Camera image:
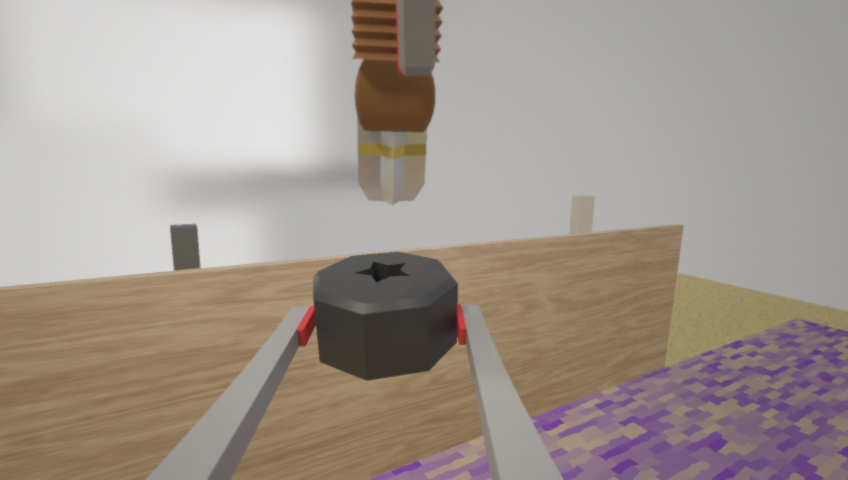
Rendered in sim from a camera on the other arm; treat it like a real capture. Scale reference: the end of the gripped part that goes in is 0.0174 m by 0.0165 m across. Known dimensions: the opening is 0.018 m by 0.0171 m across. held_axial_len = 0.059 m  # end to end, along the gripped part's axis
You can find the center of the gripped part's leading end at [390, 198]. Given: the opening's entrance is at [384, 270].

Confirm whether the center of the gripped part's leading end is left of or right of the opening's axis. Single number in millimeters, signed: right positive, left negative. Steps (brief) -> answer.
Tip at [390, 198], opening at [384, 270]
Gap along the axis ≈ 25.7 mm
Pushed straight in, it lands at [394, 285]
Its miss has a component of 9.5 px right
Scale that way ≈ 3.31 px/mm
Offset = 9.5 / 3.31 = 2.9 mm
Answer: 2.9
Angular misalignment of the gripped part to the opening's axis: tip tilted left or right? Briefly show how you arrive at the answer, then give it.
Tip at [390, 198]
30 mm back along its center line: [392, 80]
If it were straight, that would be at [386, 80]
The difference has a component of 5.8 px right
At about 4.06 px/mm, that's 5.8 / 4.06 = 1.4 mm
Its tail end leans asin(1.4 / 30) = 3° that way, so its tip points left
Answer: Left
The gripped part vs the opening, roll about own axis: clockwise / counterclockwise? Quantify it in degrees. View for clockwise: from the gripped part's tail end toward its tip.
16° counterclockwise
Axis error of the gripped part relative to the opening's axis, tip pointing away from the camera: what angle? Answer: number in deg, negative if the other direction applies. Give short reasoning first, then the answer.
If it were straight, the gripped part would be seen about 78° from end-on
It's seen about 73° from end-on
Its tail end leans 78 - 73 = 5° towards the camera, so its tip points away from the camera
Answer: 5
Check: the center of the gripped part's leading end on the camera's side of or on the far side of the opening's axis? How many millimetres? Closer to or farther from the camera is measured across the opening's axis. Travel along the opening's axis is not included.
11.7 mm to the camera's side
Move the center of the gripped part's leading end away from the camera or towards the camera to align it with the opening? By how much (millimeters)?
11.7 mm away
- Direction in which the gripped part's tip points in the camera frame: [-0.04, 0.92, 0.39]
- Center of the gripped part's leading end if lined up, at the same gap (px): [380, 190]
